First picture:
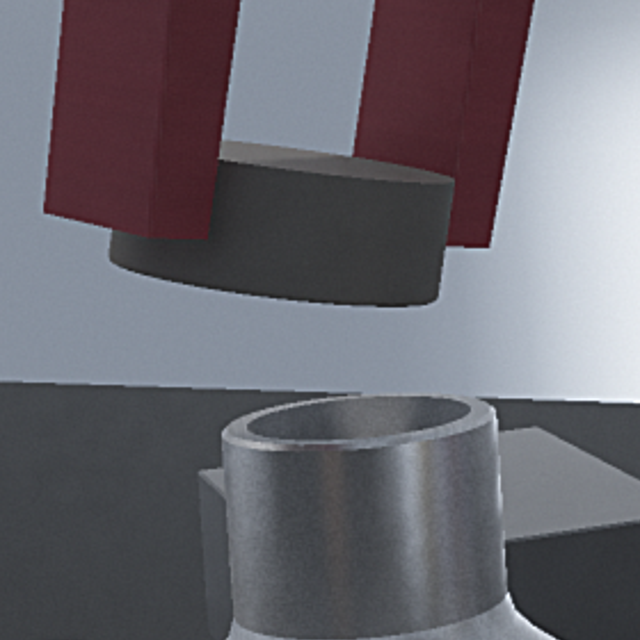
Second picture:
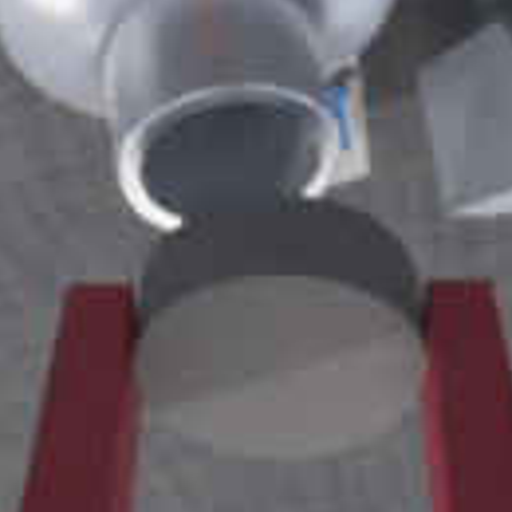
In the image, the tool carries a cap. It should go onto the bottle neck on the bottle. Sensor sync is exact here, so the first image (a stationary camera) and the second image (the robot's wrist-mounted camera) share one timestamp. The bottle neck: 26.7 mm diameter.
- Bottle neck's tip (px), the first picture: [359, 417]
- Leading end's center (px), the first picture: [274, 279]
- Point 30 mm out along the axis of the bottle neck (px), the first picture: [339, 114]
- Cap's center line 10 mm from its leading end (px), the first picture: [289, 179]
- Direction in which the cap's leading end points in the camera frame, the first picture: [-0.14, 0.99, 0.02]
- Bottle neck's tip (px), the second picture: [231, 167]
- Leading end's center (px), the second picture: [279, 293]
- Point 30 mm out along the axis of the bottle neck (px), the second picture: [272, 386]
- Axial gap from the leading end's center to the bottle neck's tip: 14 mm
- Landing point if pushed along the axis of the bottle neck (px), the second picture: [260, 200]
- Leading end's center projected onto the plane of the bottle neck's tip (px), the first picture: [284, 419]

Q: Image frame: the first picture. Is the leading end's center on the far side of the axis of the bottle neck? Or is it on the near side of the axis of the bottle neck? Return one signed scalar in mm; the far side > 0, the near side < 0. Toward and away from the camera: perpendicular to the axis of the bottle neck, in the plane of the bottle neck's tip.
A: 3

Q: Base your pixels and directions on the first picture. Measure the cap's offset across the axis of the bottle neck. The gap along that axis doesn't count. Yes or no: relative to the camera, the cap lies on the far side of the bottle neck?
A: Yes

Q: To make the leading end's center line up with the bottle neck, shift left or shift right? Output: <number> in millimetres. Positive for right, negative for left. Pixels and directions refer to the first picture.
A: 7

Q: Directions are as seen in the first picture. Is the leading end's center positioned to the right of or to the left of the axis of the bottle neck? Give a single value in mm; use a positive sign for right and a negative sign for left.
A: -7
